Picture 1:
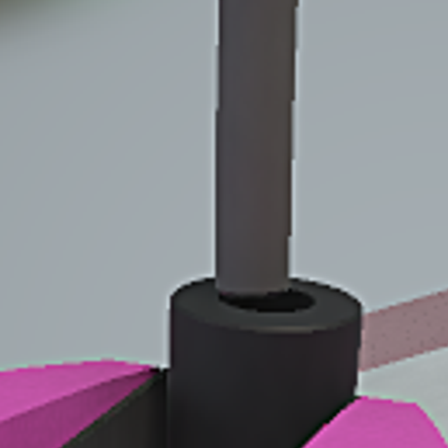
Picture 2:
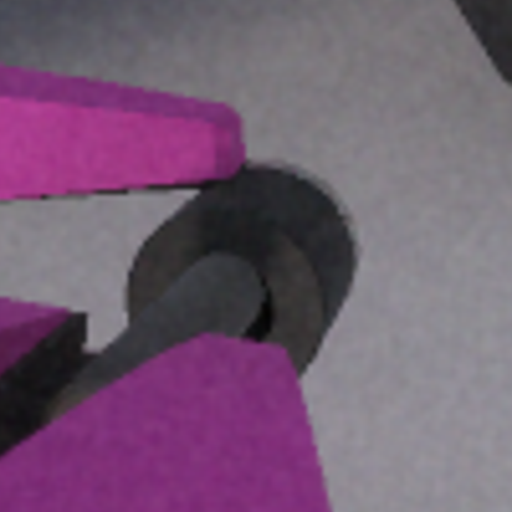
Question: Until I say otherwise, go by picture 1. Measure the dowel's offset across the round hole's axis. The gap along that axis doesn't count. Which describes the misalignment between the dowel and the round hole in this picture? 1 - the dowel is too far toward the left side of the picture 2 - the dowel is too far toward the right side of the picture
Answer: 1

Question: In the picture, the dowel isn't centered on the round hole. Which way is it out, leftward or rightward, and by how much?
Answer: Leftward, 2 mm

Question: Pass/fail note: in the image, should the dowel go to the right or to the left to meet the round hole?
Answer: To the right

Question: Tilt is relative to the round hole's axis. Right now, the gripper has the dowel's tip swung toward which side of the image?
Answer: Right

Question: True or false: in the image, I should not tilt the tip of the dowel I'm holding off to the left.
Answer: False

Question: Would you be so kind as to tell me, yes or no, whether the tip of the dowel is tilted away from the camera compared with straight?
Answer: No
